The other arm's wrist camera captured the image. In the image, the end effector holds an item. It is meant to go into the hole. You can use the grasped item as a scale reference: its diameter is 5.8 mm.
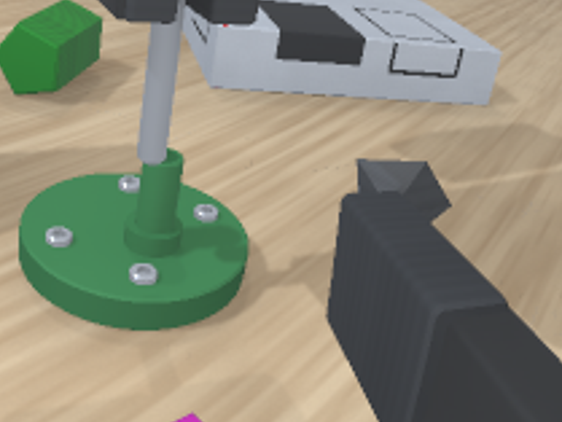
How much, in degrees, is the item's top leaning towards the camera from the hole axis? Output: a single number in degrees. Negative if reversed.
0
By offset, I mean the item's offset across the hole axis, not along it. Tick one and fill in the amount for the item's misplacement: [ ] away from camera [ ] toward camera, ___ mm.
Toward camera, 8.6 mm
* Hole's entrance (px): (164, 155)
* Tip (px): (150, 160)
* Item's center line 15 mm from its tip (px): (159, 89)
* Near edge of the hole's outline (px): (163, 161)
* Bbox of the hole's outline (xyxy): [149, 148, 178, 162]
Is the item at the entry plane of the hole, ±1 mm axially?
No
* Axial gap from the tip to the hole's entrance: 2.8 mm
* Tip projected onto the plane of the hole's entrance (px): (149, 173)
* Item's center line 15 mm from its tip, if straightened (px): (159, 89)
